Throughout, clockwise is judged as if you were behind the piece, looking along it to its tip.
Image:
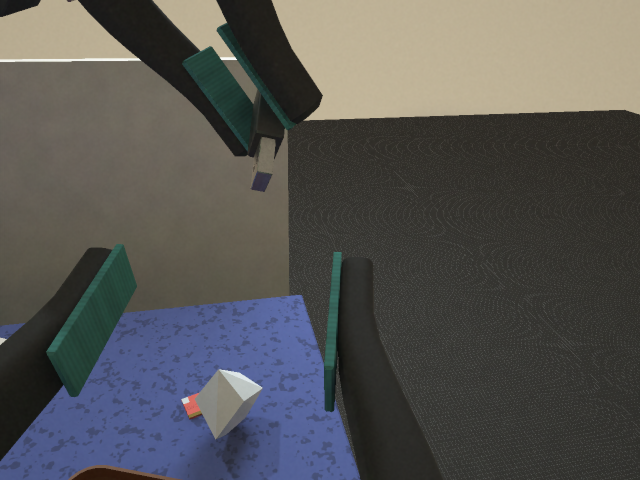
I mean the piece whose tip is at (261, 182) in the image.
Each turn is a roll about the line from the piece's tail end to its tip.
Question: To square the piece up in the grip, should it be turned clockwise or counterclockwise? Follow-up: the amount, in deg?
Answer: 28° counterclockwise
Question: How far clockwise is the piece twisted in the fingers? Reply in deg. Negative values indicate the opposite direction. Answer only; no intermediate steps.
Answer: 28
